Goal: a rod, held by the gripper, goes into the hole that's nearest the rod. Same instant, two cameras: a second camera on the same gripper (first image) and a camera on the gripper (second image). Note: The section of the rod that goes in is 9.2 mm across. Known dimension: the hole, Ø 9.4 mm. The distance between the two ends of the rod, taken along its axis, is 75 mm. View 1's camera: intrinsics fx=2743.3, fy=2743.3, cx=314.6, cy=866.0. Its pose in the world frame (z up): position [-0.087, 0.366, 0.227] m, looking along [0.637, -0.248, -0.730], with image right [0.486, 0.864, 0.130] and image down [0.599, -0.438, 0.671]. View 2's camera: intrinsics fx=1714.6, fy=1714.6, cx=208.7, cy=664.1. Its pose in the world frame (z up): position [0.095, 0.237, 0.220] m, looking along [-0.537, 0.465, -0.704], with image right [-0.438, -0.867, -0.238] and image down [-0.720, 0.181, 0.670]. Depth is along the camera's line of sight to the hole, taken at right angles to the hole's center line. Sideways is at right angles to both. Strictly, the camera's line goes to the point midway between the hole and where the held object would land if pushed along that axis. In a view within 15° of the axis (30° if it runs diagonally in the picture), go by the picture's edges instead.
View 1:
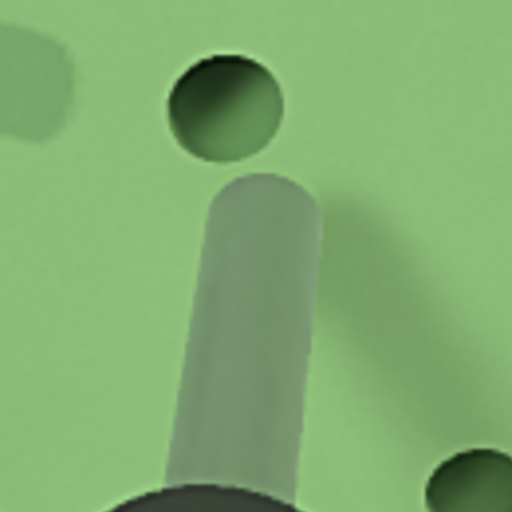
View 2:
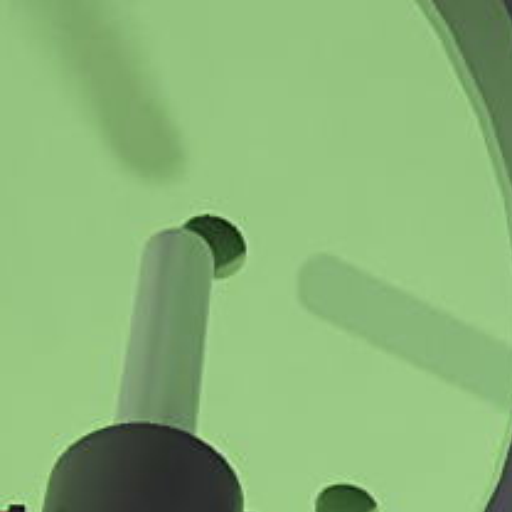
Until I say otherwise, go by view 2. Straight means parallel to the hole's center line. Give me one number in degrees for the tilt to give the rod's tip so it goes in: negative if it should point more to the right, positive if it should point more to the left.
-10°

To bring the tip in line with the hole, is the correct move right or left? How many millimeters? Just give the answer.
3.1 mm right

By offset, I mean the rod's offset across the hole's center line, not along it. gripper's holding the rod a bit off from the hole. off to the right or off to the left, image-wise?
to the left

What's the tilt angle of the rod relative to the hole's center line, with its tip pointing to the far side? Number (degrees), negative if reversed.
4

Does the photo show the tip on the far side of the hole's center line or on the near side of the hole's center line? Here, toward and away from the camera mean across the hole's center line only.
Near side

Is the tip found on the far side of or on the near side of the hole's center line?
Near side
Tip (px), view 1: (264, 225)
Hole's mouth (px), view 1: (225, 109)
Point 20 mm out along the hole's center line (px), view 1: (253, 235)
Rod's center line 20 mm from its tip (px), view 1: (245, 367)
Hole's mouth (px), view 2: (211, 247)
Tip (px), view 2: (177, 261)
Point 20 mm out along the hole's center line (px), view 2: (172, 328)
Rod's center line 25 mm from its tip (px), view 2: (162, 373)
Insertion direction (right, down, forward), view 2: [0.24, -0.67, 0.70]
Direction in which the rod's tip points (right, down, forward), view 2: [0.05, -0.68, 0.73]
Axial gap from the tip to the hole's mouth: 11.4 mm
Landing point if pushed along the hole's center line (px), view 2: (199, 216)
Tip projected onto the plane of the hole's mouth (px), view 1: (248, 155)
